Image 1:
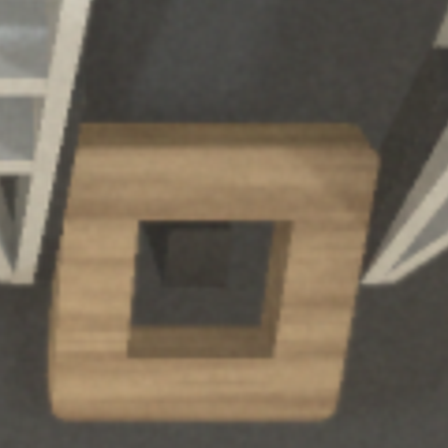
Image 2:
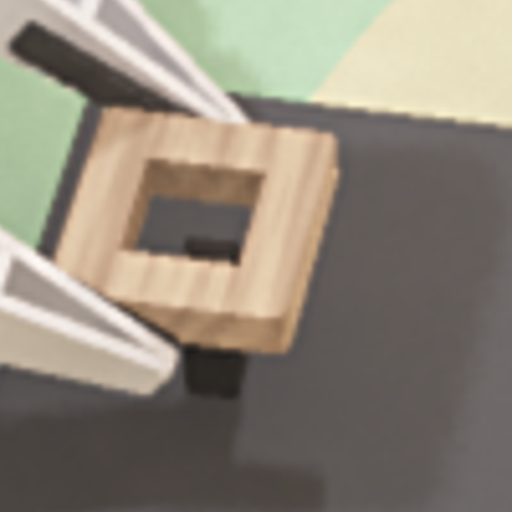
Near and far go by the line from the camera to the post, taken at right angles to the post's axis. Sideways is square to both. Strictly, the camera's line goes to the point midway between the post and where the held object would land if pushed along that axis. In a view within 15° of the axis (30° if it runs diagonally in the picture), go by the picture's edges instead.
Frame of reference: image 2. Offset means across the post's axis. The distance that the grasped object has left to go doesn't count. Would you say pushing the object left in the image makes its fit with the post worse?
Yes
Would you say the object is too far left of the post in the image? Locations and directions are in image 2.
Yes
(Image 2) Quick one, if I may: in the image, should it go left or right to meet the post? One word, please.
right
